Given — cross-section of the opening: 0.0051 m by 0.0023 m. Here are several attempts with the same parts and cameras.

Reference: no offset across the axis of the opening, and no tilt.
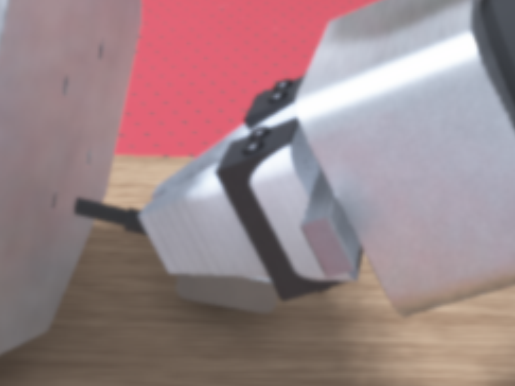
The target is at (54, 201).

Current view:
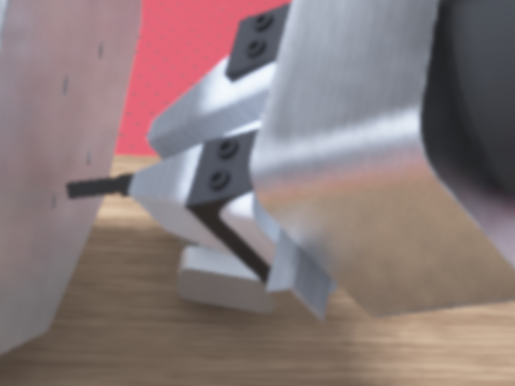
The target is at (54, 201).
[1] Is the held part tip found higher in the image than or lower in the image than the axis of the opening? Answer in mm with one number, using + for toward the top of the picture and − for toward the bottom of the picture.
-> 3.0

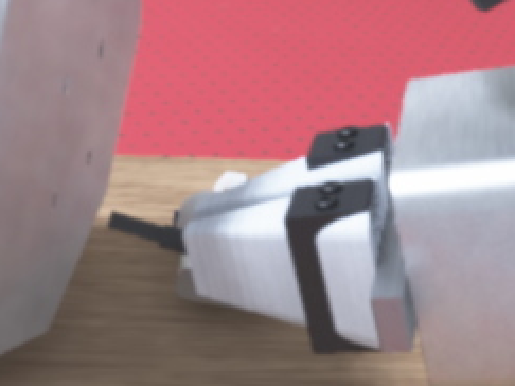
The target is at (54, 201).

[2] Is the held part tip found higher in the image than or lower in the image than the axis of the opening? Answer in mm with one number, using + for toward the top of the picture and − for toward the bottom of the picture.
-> -1.1

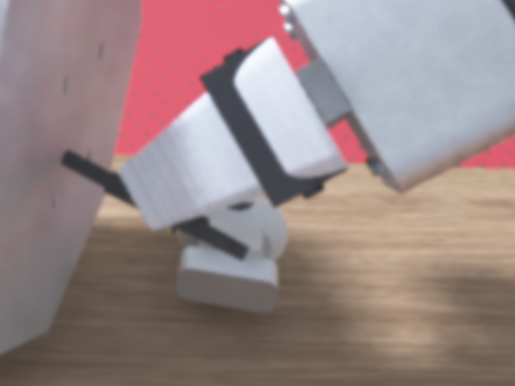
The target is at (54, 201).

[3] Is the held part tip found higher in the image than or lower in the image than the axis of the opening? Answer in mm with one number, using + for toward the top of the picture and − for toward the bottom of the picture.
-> 10.8

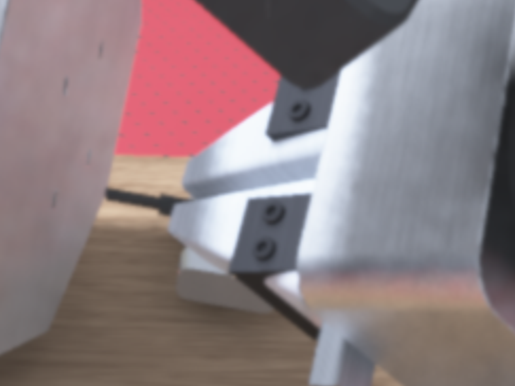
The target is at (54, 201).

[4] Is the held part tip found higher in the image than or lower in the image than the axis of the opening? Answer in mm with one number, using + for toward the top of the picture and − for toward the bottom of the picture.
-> 4.5

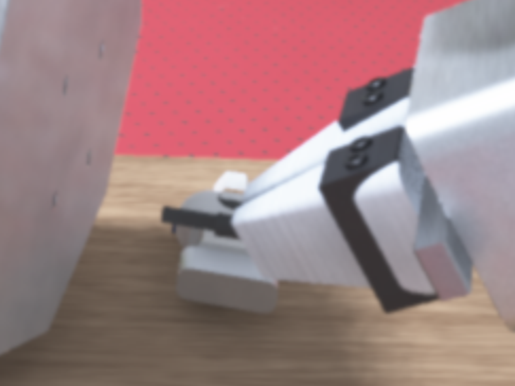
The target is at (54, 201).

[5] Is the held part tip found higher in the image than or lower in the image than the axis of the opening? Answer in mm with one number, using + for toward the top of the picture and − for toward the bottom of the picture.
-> 2.9

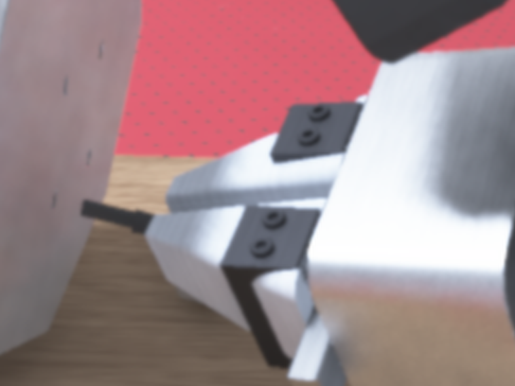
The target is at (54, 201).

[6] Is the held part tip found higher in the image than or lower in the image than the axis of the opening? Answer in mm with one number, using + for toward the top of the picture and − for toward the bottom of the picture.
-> 0.0

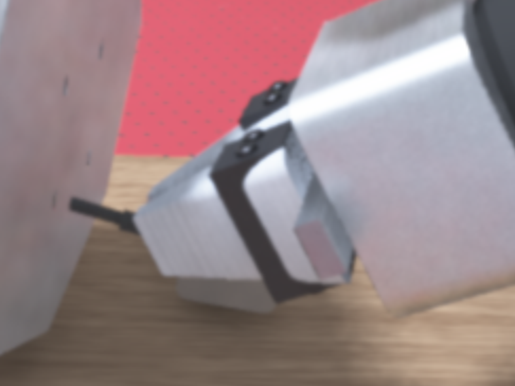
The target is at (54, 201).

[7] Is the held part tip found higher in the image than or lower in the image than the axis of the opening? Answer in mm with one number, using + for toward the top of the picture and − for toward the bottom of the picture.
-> 0.3
